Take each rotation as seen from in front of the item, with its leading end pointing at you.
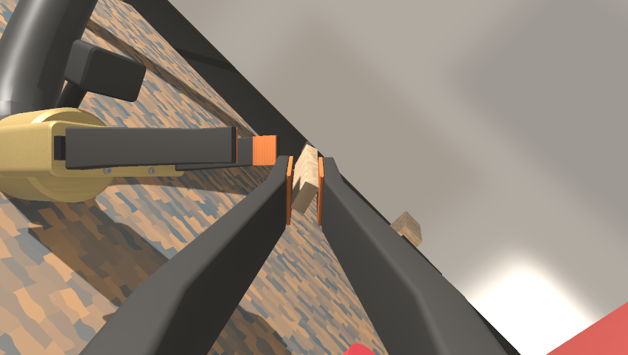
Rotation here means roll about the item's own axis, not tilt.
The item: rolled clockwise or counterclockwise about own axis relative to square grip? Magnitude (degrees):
counterclockwise, 26°
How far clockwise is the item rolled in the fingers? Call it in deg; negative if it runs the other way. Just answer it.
-26
